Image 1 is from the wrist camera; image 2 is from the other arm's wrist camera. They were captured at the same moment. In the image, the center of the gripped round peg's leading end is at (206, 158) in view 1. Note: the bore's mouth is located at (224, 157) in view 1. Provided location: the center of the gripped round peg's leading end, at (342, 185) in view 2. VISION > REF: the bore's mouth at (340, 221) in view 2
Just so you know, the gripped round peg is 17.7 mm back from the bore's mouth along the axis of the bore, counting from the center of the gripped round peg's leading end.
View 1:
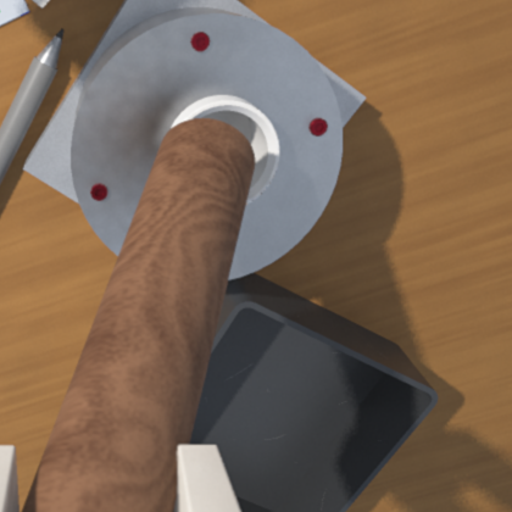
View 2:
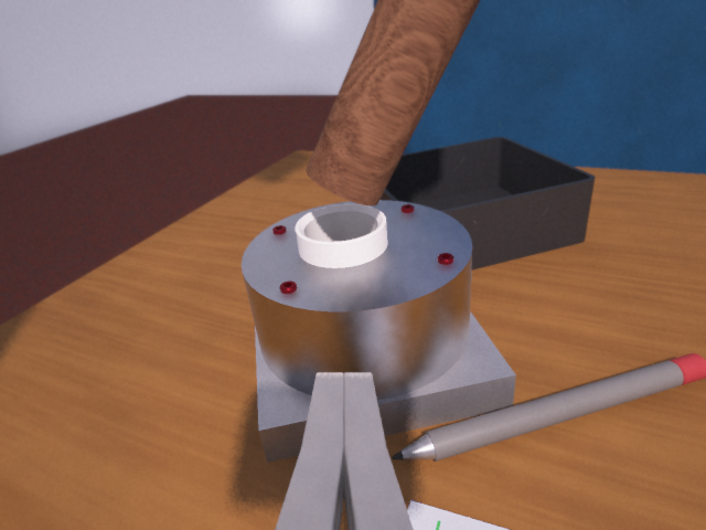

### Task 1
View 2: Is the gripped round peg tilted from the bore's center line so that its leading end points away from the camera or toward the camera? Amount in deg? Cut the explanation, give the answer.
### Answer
Toward, 3 deg
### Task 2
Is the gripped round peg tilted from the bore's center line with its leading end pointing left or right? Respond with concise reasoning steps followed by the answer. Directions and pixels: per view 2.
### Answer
Leading end at (342, 185)
50 mm back along its center line: (408, 43)
If it were straight, that would be at (325, 28)
The difference has a component of 82.7 px right
At about 3.27 px/mm, that's 82.7 / 3.27 = 25.3 mm
Its back end leans asin(25.3 / 50) = 30° that way, so its leading end points left
=> Left
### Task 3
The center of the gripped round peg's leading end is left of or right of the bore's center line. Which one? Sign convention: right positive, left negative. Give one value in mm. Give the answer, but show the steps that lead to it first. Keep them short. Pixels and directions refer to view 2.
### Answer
Leading end at (342, 185), bore at (340, 221)
Gap along the axis ≈ 17.7 mm
Pushed straight in, it lands at (347, 231)
Its miss has a component of 5.8 px right
Scale that way ≈ 2.66 px/mm
Offset = 5.8 / 2.66 = 2.2 mm
=> 2.2
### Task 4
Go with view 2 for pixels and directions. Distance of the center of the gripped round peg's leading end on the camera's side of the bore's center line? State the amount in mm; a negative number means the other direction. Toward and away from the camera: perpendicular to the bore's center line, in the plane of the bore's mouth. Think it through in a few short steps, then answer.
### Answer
View 2: leading end at (342, 185), bore at (340, 221)
View 1: leading end at (206, 158), bore at (224, 157)
Let g be the gap along the axis, d the offset away from view 2's camera, and s the offset to the right in view 2
s ≈ 2.2 mm
In view 2 it looks 12.3 mm out along the axis: 0.91 g + 0.42 d = 12.3
In view 1 it looks -2.7 mm out along the axis: 0.3 g + 0.93 d + 0.21 s = -2.7
Solving: g = 17.7 mm, d = -9.1 mm
=> 9.1
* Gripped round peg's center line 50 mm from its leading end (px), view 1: (167, 286)
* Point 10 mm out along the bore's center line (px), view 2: (337, 197)
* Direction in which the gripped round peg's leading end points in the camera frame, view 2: [-0.42, 0.82, 0.38]
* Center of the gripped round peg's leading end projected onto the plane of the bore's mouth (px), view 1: (198, 144)
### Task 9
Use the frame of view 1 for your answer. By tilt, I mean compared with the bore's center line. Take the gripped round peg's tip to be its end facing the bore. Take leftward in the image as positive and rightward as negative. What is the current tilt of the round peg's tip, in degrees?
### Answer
-17°
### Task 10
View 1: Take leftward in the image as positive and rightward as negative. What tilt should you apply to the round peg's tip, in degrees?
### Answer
17°
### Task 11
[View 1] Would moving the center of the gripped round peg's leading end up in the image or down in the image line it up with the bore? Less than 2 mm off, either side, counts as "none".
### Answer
Down
